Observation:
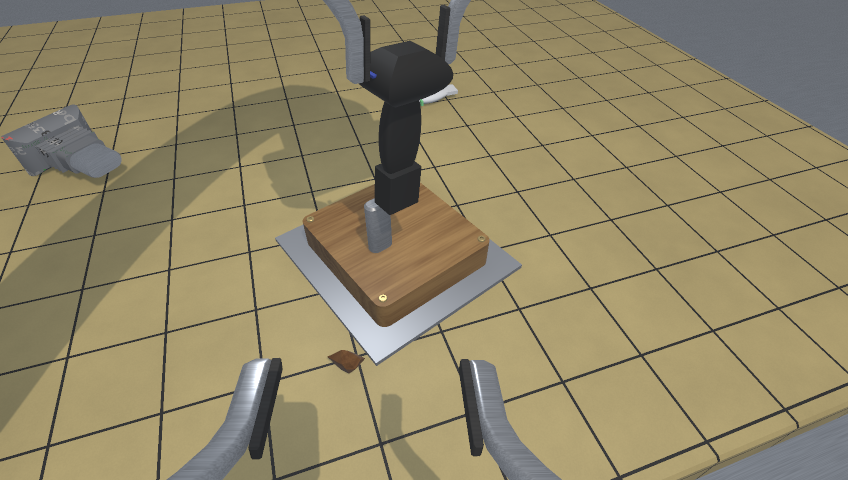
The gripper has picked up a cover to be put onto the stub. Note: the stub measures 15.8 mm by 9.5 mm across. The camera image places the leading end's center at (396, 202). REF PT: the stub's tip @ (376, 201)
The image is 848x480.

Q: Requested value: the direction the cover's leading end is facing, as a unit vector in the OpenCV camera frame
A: [-0.08, 0.73, 0.68]

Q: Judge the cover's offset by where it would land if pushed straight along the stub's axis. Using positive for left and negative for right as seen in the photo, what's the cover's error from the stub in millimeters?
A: -11.1 mm

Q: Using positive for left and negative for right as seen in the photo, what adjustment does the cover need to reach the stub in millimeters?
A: +11.1 mm

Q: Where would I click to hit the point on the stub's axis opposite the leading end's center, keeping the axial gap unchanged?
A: (376, 196)

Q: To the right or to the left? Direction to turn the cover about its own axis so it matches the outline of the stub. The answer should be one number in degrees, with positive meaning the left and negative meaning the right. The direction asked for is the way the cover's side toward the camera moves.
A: 2

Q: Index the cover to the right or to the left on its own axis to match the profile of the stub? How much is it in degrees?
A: 2° left

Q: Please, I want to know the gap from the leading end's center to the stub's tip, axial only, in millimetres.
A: 3.9

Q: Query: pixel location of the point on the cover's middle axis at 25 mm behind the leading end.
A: (398, 164)

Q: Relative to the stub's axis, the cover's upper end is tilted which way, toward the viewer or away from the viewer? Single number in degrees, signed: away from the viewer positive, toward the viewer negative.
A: 2

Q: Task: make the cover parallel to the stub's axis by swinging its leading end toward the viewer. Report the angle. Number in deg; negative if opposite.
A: -2

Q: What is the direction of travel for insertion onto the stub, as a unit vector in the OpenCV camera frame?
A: [-0.01, 0.70, 0.71]

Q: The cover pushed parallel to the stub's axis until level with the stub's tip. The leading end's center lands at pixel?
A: (396, 207)

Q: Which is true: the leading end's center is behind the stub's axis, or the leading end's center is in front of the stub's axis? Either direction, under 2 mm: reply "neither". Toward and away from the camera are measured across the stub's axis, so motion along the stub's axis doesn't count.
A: In front

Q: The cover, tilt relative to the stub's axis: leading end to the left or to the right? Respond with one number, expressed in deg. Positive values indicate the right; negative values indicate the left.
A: -4

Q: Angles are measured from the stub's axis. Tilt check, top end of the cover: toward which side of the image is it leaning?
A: Right

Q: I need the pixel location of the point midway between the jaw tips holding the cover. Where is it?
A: (404, 72)
